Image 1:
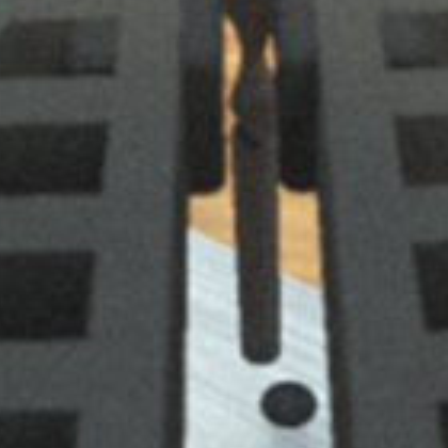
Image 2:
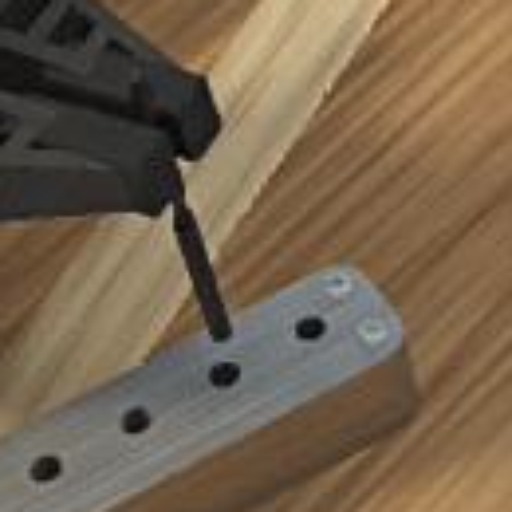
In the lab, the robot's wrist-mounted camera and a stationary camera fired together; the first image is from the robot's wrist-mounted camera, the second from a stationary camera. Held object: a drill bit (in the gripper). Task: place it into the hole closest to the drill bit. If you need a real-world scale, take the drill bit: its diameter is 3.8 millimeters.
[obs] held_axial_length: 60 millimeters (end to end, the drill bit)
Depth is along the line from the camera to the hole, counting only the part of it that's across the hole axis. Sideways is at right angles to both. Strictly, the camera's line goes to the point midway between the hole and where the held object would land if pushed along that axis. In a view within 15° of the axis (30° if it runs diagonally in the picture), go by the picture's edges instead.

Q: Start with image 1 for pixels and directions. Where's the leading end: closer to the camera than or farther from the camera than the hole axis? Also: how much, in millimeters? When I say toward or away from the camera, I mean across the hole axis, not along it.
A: 0 mm
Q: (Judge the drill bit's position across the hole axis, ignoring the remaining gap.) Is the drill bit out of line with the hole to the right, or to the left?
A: left
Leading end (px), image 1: (261, 351)
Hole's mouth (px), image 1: (288, 404)
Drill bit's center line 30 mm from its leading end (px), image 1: (252, 101)
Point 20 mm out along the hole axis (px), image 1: (288, 258)
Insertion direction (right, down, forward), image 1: [0.01, 0.78, 0.62]
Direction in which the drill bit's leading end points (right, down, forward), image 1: [0.02, 0.78, 0.62]
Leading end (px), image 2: (222, 335)
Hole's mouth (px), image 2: (224, 374)
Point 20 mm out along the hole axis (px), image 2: (197, 298)
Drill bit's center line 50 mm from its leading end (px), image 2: (150, 124)
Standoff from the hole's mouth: 8 mm
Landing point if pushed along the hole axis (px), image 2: (231, 363)
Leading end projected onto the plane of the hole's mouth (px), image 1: (262, 404)
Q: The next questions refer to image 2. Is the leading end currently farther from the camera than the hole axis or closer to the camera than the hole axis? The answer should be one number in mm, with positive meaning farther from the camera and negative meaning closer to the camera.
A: 2
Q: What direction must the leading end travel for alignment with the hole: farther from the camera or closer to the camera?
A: Closer
